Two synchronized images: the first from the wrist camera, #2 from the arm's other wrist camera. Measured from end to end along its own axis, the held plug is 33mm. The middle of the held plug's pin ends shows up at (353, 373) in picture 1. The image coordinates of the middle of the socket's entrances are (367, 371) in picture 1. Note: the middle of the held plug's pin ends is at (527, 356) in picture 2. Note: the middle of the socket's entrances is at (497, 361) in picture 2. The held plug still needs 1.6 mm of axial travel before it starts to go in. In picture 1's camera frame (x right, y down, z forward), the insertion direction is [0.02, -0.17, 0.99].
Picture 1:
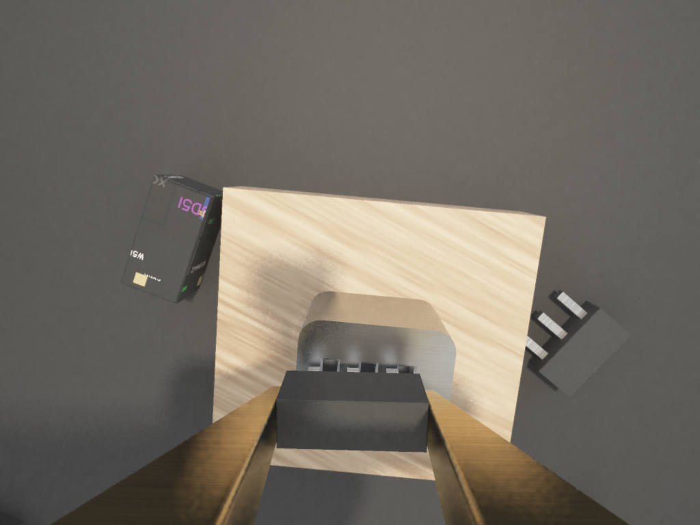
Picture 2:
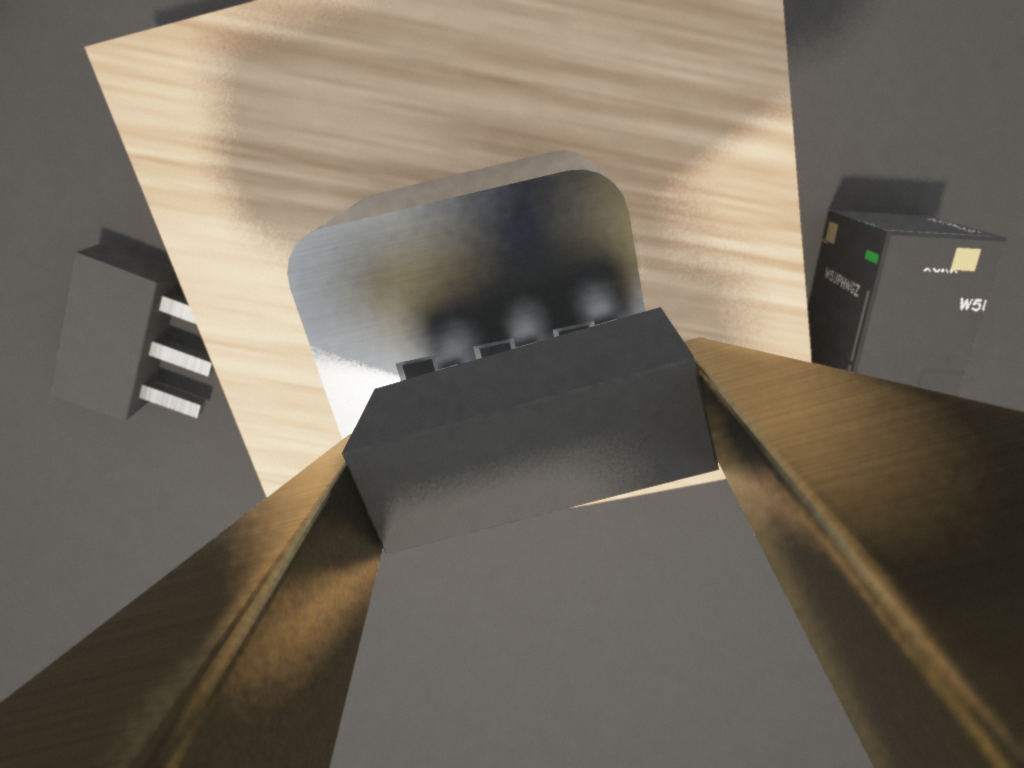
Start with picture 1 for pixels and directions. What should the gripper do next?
Roll the held plug 4° clockwise, as seen from its back end. Move the held plug 4.6 mm right. Then push it straight in.
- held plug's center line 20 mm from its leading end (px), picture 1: (352, 402)
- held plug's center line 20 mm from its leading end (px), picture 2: (529, 412)
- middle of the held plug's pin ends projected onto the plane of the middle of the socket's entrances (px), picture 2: (527, 352)
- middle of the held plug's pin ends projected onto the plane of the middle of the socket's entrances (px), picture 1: (353, 371)

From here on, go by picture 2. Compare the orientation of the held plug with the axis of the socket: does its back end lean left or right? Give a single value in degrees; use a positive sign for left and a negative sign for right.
0

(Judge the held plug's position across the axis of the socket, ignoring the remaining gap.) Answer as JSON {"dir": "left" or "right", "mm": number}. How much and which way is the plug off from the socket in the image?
{"dir": "right", "mm": 4.4}

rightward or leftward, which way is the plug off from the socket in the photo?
rightward
